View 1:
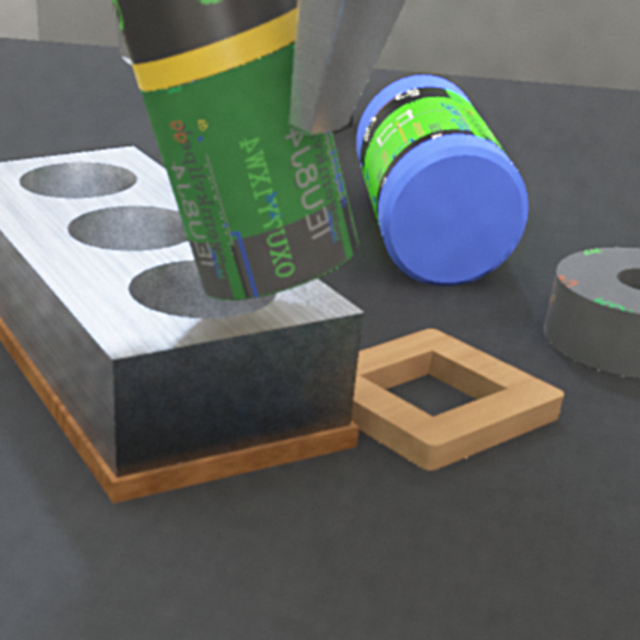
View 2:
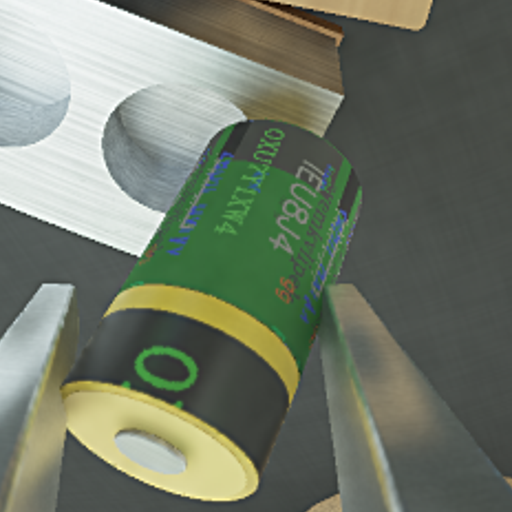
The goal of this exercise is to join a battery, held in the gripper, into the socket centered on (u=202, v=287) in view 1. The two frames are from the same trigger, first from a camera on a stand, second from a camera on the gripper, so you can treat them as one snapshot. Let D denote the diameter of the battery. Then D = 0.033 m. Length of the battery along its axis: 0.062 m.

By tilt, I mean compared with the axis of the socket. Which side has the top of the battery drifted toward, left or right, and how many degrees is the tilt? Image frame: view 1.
Left, 18.6°
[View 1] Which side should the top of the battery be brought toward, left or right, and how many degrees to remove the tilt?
Right, 18.6°
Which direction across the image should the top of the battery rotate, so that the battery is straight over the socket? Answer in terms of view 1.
Right
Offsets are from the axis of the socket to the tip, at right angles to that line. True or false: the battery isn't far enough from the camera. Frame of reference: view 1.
True
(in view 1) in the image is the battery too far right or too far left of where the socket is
too far right
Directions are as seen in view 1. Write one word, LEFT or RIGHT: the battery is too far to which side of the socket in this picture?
RIGHT
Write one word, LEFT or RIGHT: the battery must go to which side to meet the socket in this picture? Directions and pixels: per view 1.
LEFT
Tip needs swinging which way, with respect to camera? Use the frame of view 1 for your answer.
Away from the camera.
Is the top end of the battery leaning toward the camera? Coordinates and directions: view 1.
No
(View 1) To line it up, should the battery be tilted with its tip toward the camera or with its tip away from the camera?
Tilt it 4.2° with its tip away from the camera.
